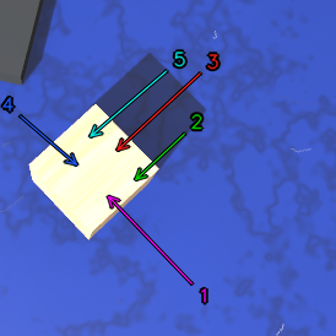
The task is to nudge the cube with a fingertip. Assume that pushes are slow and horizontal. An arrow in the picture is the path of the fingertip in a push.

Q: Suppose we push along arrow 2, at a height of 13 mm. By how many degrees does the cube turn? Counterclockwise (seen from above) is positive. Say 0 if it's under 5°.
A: -19
